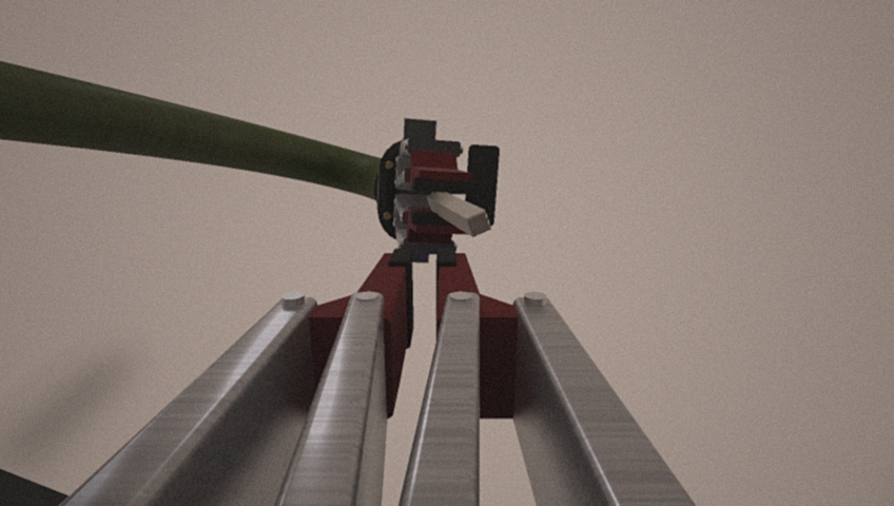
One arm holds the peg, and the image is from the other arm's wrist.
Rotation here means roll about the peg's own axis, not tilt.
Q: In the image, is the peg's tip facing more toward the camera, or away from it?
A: toward
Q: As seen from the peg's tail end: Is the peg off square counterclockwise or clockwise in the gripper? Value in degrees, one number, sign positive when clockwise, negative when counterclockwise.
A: 26
